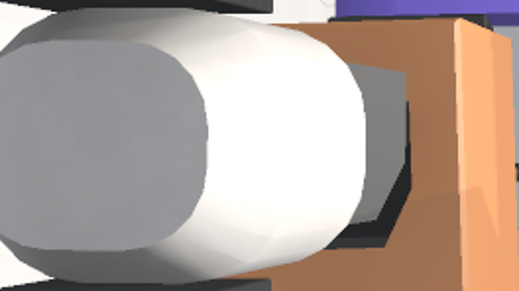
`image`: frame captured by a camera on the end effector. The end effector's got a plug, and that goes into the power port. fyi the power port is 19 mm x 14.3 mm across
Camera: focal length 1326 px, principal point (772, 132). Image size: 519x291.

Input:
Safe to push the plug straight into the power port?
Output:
Not yet. Tilt the plug's tail end 3.3° toward the viewer, pivoting on its leading end. Turn it 2.1° anticlockwise, as seen from its tail end. Shift the plug 0.30 cm toward the bottom of the picture and 0.16 cm away from the viewer. Then guide it straight in.
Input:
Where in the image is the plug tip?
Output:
(309, 146)
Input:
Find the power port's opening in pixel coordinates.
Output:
(314, 177)
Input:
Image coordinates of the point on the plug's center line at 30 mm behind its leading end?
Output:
(145, 145)
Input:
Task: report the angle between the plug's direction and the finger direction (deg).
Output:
0.0°
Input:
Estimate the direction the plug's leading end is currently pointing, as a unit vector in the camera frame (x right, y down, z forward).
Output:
[0.04, 0.01, 1.00]
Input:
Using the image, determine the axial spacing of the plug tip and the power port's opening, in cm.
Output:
0.58 cm
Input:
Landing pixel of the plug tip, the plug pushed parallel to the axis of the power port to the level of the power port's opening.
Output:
(329, 145)
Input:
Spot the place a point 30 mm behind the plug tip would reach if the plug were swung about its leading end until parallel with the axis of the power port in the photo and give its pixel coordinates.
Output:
(170, 148)
